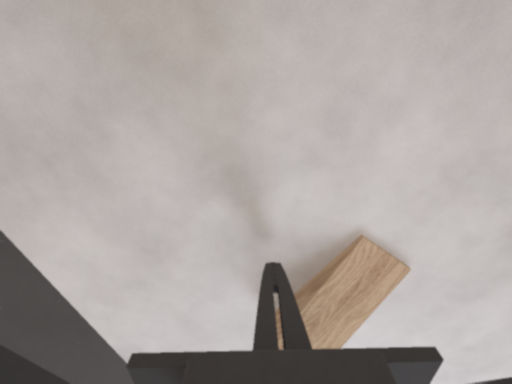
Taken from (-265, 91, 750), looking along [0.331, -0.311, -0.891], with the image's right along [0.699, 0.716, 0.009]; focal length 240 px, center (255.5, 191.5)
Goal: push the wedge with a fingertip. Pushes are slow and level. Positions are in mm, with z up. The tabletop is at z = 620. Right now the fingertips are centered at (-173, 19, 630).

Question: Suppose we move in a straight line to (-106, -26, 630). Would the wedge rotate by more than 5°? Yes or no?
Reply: Yes
